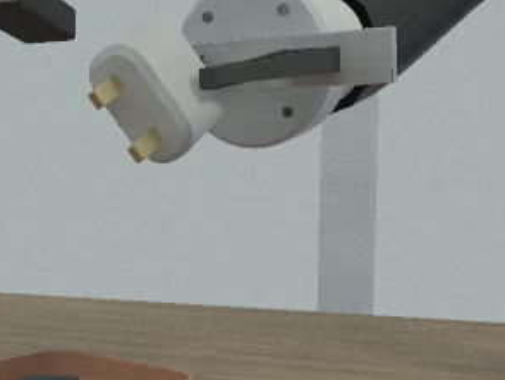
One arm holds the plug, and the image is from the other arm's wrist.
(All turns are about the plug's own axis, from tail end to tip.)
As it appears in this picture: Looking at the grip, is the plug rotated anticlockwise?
yes
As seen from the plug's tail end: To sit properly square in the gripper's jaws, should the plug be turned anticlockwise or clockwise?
anticlockwise
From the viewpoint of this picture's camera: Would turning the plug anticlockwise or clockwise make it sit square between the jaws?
clockwise
